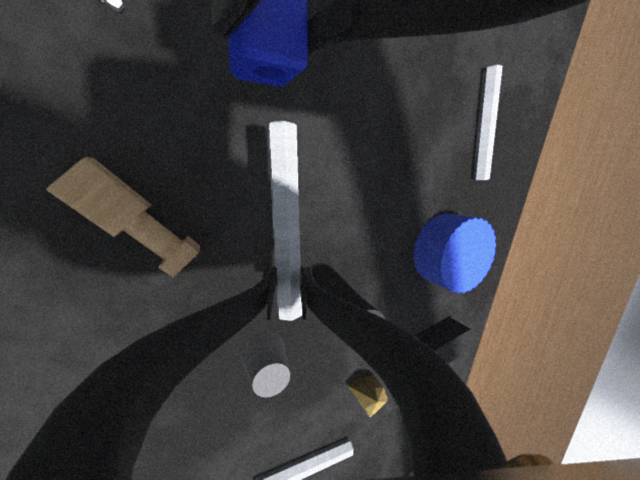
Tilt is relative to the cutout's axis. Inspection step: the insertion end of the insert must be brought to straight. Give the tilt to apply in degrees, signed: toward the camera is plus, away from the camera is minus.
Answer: 3°

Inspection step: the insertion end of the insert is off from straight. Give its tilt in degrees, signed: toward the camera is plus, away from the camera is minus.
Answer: -3°

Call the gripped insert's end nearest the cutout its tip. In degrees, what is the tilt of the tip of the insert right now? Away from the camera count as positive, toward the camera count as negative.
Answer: +3°

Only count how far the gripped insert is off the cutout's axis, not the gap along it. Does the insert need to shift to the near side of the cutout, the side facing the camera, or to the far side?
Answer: near

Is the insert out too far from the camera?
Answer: Yes

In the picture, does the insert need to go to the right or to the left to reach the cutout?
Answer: It needs to go to the left.
